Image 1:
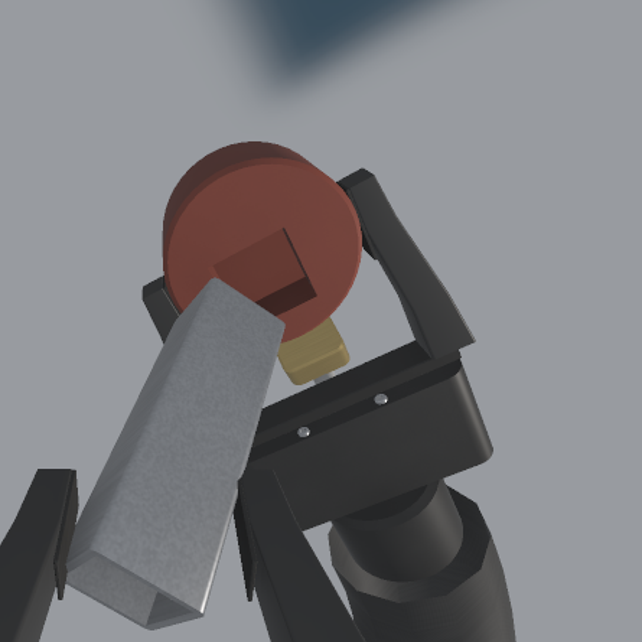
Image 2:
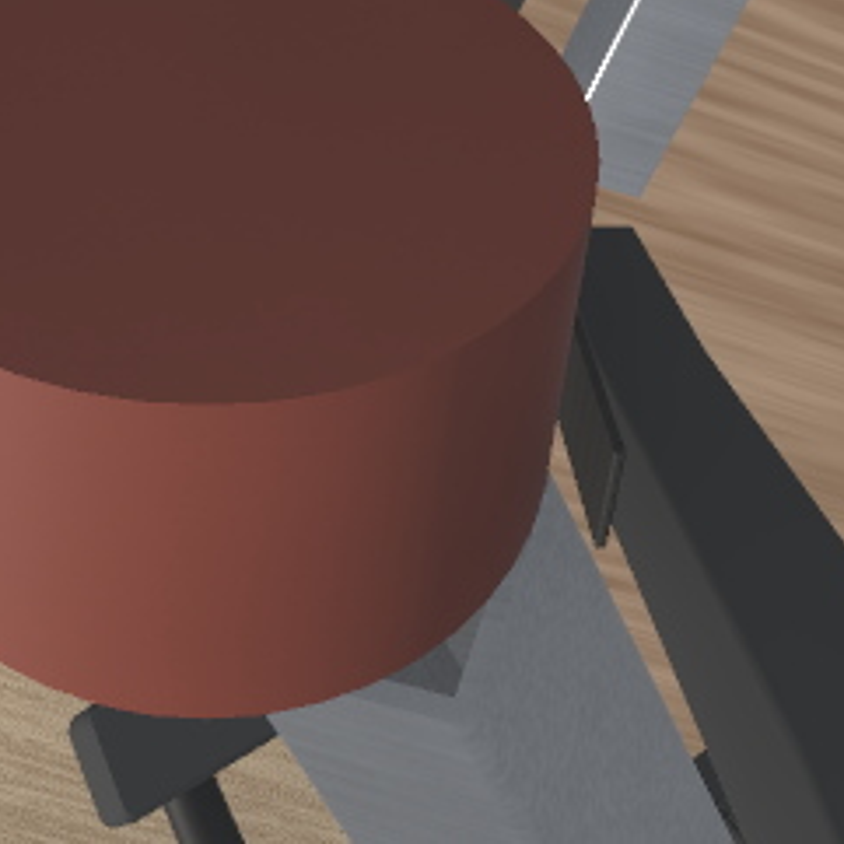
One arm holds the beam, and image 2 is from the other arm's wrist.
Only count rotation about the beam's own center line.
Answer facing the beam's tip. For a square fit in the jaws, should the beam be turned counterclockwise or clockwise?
Clockwise
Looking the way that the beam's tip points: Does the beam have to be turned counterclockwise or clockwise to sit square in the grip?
Counterclockwise
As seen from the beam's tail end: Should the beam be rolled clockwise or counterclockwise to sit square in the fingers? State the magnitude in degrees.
27° counterclockwise
